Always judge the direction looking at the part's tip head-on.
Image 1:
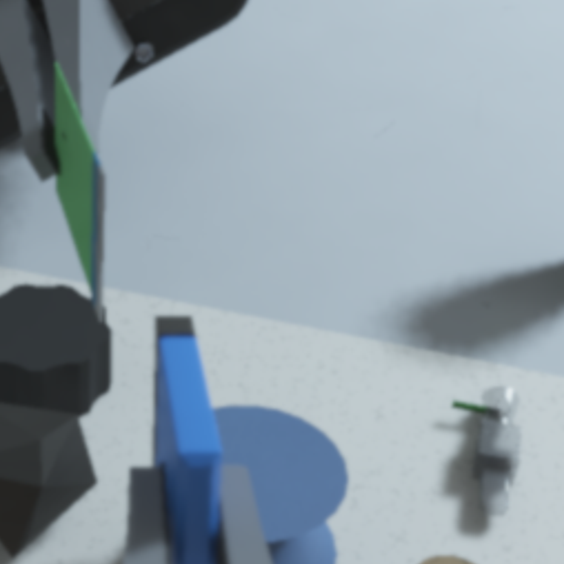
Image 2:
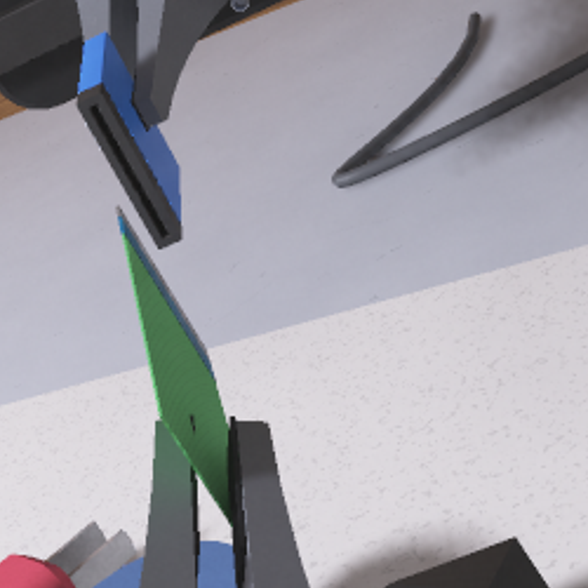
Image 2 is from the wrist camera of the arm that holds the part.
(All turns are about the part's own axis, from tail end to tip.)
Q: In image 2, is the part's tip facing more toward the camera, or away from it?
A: Away
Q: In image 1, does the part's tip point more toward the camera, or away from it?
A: Toward
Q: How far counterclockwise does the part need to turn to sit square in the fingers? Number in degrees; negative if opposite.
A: 30.3
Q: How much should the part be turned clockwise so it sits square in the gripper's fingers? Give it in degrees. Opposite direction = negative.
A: -30.3
